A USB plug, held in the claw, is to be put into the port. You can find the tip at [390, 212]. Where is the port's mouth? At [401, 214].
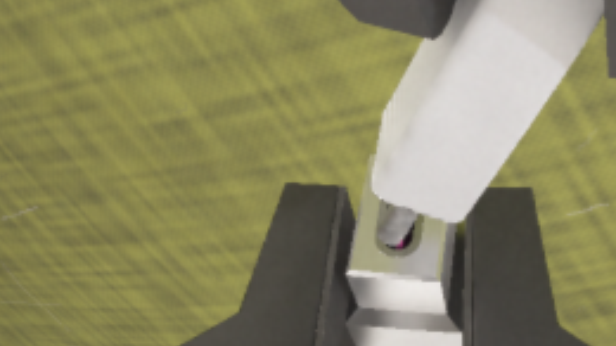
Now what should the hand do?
Swing the USB plug's back end 29° left, pivoting on its tip. Move the USB plug 1 mm right and 3 mm to the far side. Then slide it straight in.
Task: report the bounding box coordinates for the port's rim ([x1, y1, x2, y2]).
[383, 179, 419, 250]
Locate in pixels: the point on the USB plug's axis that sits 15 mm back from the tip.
[456, 107]
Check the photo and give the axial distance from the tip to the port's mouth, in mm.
6
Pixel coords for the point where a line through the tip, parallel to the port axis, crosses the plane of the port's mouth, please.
[398, 242]
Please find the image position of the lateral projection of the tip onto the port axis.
[394, 183]
